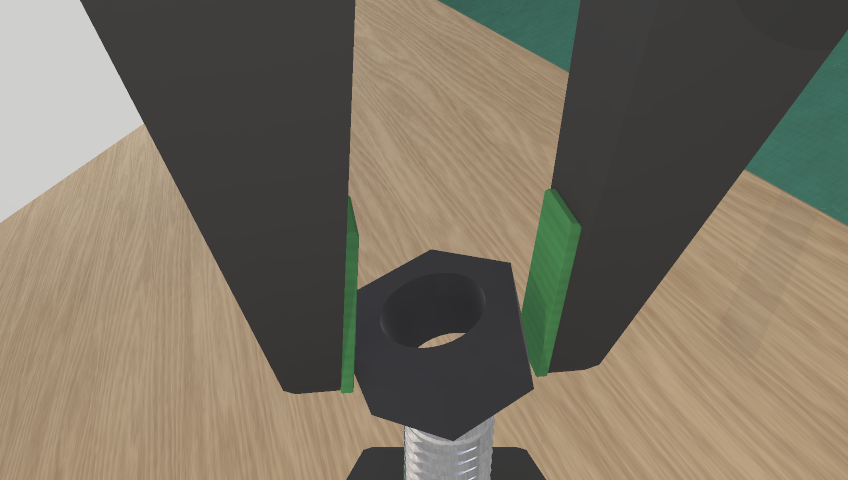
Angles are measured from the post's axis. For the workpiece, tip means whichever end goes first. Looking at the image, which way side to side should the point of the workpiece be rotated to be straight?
Left

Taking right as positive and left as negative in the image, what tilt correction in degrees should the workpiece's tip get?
-13.0°

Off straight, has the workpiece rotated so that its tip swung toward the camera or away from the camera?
Away from the camera
